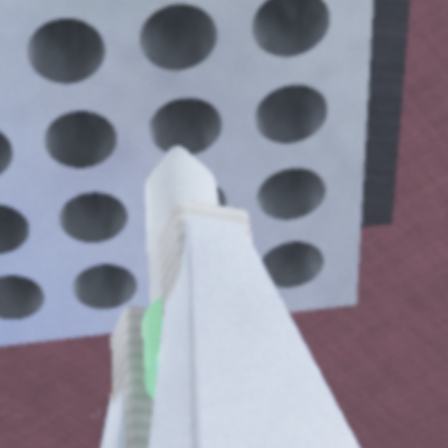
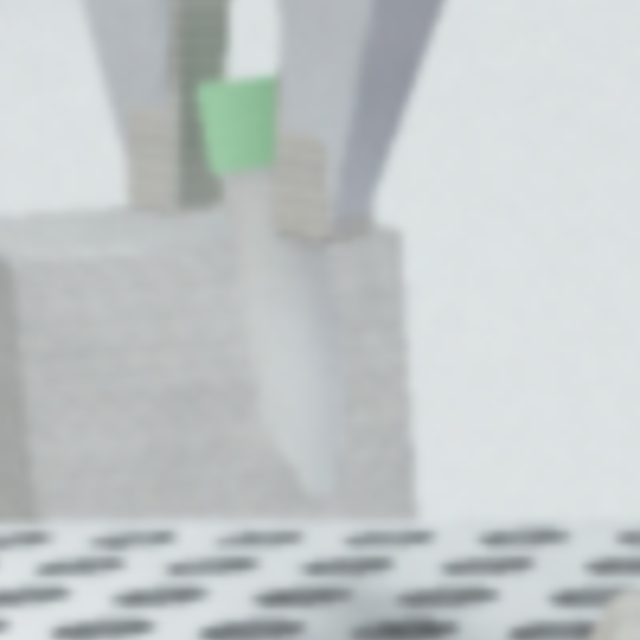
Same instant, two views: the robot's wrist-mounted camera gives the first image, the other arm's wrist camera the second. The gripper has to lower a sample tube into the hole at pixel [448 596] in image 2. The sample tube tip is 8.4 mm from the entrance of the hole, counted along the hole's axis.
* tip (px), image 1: [177, 153]
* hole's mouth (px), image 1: [93, 218]
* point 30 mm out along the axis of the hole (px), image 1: [102, 362]
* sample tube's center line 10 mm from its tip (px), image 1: [180, 195]
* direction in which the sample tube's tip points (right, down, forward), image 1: [-0.01, -0.59, 0.81]
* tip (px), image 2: [320, 493]
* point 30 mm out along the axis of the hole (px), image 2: [432, 301]
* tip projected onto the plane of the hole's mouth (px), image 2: [325, 569]
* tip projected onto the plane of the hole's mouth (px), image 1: [171, 118]

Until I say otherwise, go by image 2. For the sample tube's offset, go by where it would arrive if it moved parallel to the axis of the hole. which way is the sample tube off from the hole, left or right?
left

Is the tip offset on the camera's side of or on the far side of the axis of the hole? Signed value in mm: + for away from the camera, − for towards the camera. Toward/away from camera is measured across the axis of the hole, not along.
18.6

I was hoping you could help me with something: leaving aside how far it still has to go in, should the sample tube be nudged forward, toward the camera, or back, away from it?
forward

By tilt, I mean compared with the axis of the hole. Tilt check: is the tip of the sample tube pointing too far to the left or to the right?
right

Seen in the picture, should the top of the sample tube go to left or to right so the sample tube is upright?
right

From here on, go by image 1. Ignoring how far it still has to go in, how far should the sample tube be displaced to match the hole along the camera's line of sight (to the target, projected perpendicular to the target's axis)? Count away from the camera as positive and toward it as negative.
+18.0 mm
